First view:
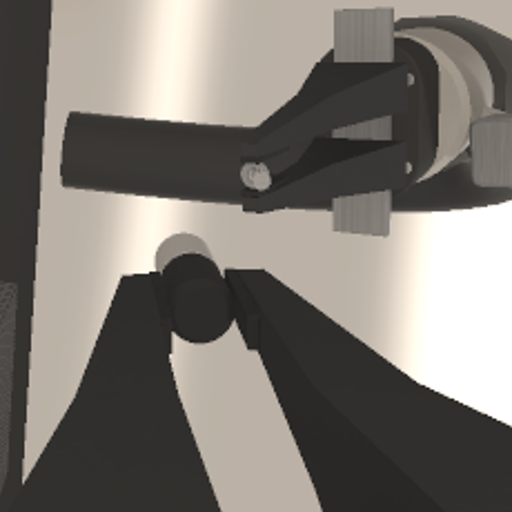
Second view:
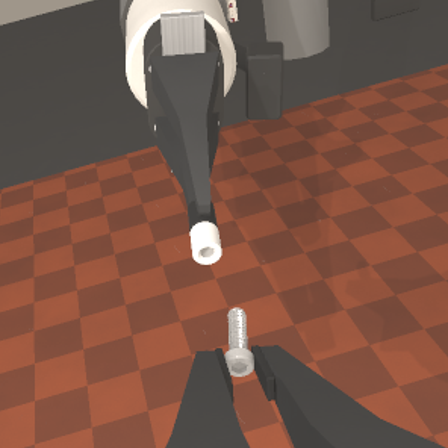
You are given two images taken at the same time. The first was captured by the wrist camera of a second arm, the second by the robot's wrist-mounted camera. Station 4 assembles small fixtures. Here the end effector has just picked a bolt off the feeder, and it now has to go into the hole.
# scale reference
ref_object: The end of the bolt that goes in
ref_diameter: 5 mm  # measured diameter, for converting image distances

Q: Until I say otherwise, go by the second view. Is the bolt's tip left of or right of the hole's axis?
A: Right
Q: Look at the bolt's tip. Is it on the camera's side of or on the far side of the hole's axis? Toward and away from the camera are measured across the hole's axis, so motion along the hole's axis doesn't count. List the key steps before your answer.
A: The second view: tip at (236, 314), hole at (207, 254)
The first view: tip at (261, 181), hole at (182, 260)
Let g be the gap along the axis, d the offset away from the second view's camera, and s the offset to the right in the second view
s ≈ 6.3 mm
In the second view it looks 17.8 mm out along the axis: 0.66 g + 0.75 d - 0.02 s = 17.8
In the first view it looks 26.3 mm across the axis (right is positive): -0.92 d + 0.4 s = 26.3
Solving: g = 56.5 mm, d = -25.8 mm
Answer: Camera's side
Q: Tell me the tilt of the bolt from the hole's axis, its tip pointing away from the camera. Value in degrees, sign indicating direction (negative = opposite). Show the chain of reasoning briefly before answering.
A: Tip at (236, 314)
20 mm back along its center line: (239, 366)
If it were straight, that would be at (247, 370)
The difference has a component of 4.7 px towards the camera
At about 2.39 px/mm, that's 4.7 / 2.39 = 2.0 mm
Its tail end leans asin(2.0 / 20) = 6° that way, so its tip points away from the camera
Answer: 6
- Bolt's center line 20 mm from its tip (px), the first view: (254, 173)
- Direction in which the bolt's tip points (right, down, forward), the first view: [-0.08, 0.08, -0.99]
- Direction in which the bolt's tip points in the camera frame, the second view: [0.05, -0.63, 0.77]
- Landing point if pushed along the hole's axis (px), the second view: (215, 196)
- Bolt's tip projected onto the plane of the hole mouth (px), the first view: (316, 238)
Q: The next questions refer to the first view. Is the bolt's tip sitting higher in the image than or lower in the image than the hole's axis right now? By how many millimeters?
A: Higher, 4.4 mm
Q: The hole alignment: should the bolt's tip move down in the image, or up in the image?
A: Down
